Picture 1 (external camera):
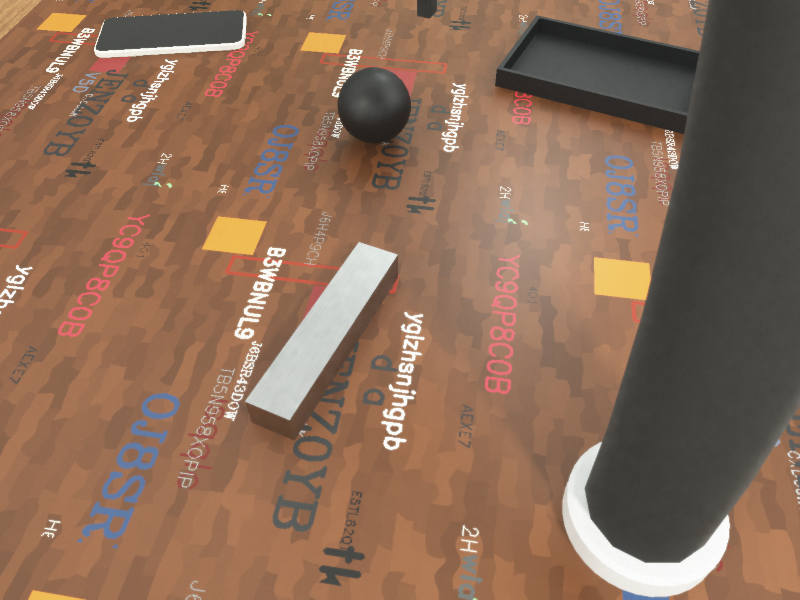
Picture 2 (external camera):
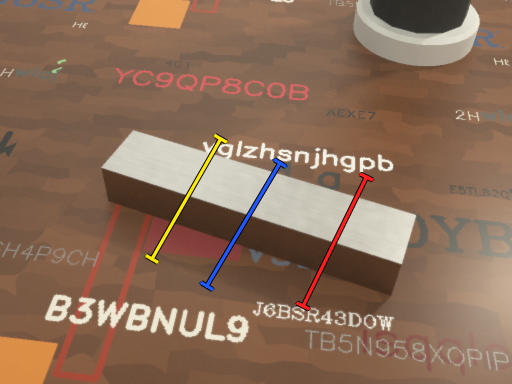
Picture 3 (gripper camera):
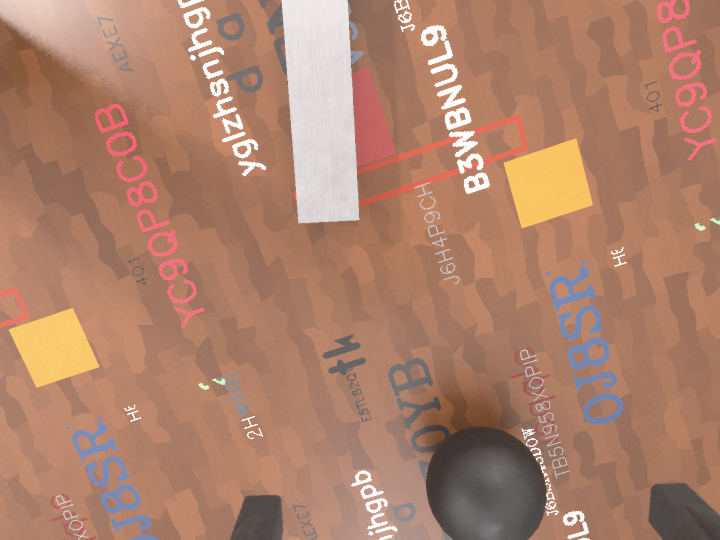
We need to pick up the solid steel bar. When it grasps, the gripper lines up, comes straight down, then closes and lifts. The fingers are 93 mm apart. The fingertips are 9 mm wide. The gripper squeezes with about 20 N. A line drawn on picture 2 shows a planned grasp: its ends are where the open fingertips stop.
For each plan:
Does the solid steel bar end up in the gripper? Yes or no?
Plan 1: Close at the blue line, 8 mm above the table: Yes
